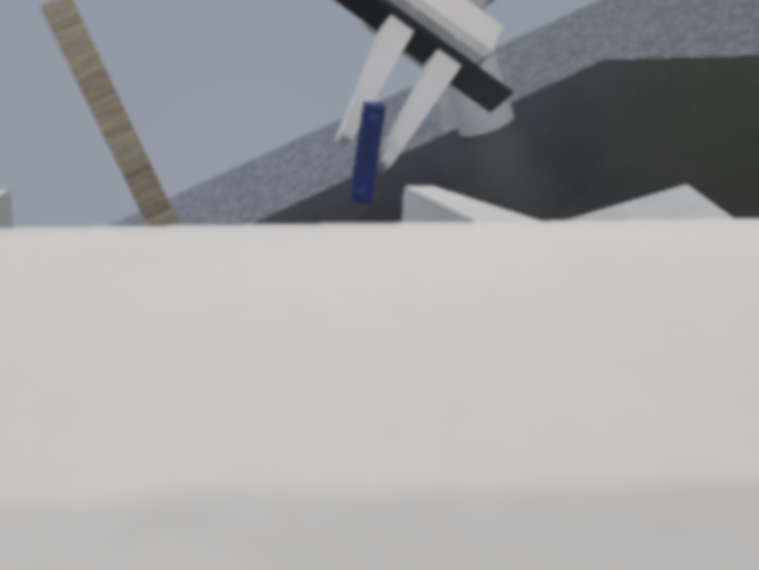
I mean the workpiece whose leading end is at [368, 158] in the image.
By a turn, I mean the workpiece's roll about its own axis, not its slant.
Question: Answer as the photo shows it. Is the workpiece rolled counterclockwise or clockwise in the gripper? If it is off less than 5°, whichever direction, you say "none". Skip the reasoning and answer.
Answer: Counterclockwise
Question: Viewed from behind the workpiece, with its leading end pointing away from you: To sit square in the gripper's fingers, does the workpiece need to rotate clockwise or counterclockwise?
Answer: Counterclockwise
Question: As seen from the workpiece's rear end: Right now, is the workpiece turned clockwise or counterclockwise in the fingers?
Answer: Clockwise
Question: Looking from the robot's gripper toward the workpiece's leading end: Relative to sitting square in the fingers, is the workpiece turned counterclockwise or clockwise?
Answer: Clockwise
